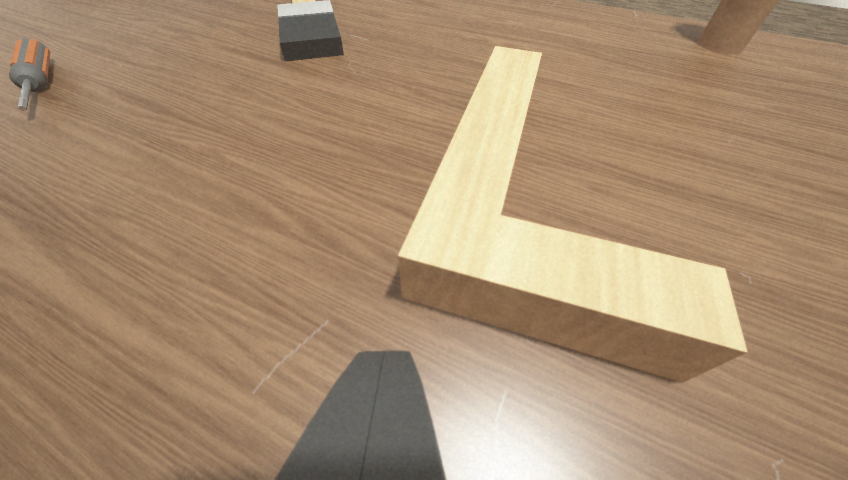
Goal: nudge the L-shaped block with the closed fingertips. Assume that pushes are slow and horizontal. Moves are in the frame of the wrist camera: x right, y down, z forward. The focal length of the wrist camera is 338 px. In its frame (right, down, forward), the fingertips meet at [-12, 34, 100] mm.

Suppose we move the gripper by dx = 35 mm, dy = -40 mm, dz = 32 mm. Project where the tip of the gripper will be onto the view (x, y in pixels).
[484, 226]

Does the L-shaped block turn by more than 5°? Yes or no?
No
